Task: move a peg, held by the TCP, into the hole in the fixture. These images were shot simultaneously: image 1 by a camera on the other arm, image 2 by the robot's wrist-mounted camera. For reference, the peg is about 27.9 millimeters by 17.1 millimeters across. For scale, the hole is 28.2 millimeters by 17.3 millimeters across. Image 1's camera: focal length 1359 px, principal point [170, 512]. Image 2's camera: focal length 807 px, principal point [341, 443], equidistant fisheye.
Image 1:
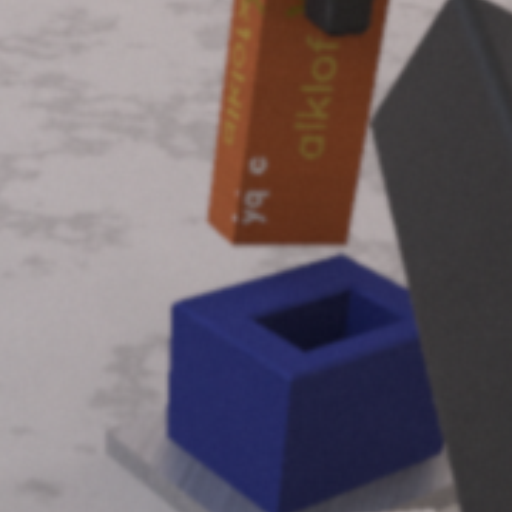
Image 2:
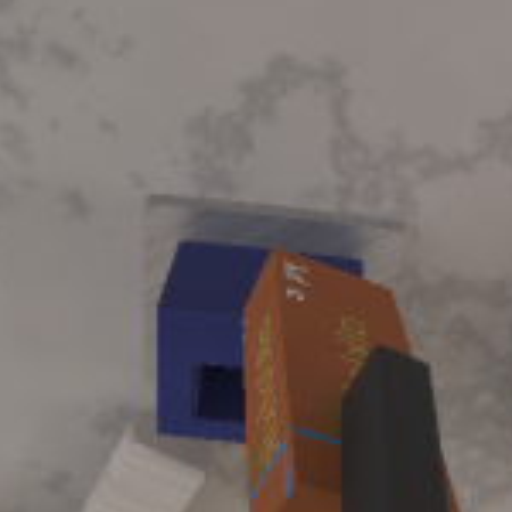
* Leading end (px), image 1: [276, 233]
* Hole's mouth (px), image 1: [329, 316]
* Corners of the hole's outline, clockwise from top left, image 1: [251, 316], [351, 285], [407, 316], [305, 350]
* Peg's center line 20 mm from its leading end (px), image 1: [289, 145]
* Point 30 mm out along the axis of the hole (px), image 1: [345, 178]
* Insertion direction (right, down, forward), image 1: [-0.04, 0.82, 0.57]
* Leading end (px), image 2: [317, 299]
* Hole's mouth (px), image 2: [251, 399]
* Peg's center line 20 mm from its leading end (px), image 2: [326, 351]
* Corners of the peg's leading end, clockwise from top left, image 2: [274, 245], [391, 289], [356, 349], [243, 310]
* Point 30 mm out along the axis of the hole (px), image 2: [240, 486]
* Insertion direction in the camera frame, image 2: [0.00, -0.67, 0.74]
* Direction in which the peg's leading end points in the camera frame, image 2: [-0.11, -0.66, 0.75]
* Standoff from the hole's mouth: 4 mm
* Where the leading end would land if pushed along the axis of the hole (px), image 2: [318, 291]
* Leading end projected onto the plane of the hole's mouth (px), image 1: [275, 247]
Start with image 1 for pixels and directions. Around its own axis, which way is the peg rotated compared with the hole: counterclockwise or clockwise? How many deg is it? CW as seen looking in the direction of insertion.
18° clockwise
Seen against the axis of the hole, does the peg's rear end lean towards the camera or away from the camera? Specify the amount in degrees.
6° away
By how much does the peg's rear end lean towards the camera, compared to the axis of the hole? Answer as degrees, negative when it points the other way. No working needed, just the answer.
-6
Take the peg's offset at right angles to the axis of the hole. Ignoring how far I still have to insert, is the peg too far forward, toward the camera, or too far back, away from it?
It's too far back.
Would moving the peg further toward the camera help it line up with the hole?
Yes
